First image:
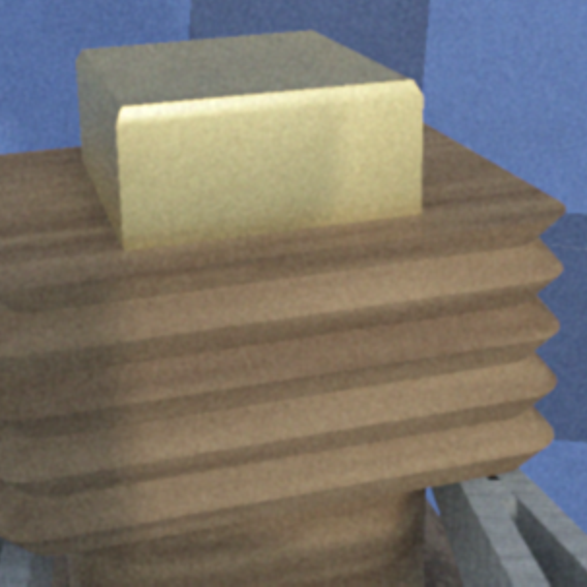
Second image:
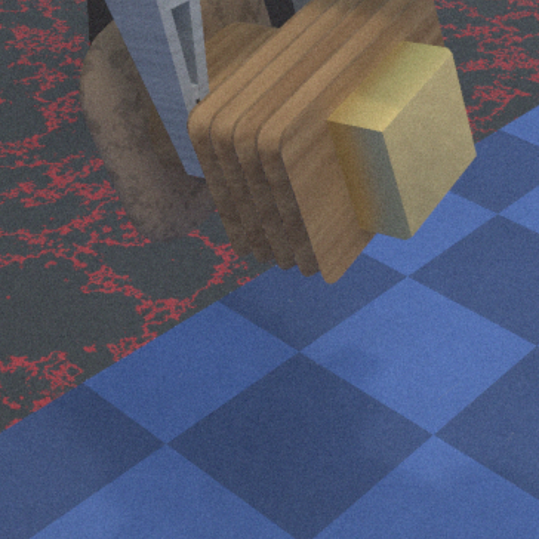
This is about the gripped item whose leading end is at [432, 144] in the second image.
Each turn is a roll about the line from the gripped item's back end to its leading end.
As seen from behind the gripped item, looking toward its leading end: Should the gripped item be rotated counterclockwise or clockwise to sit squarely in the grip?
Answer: counterclockwise
